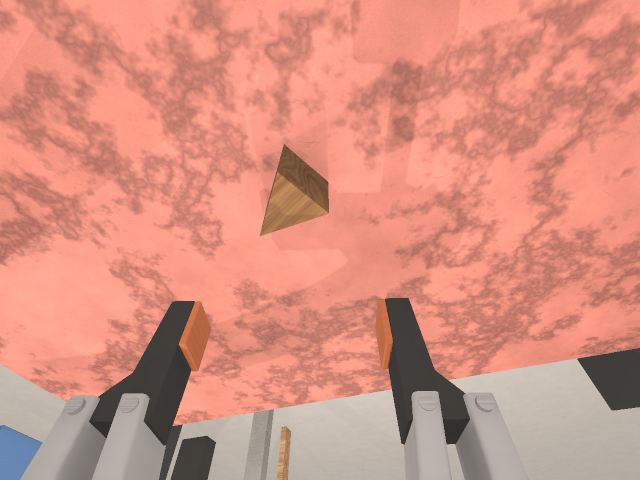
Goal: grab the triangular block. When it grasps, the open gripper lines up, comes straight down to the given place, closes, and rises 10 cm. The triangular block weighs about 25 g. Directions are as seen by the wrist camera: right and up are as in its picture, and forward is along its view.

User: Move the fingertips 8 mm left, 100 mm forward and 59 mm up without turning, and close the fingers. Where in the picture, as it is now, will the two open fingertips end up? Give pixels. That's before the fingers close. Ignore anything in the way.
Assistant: [245, 194] and [339, 192]

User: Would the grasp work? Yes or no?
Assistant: Yes
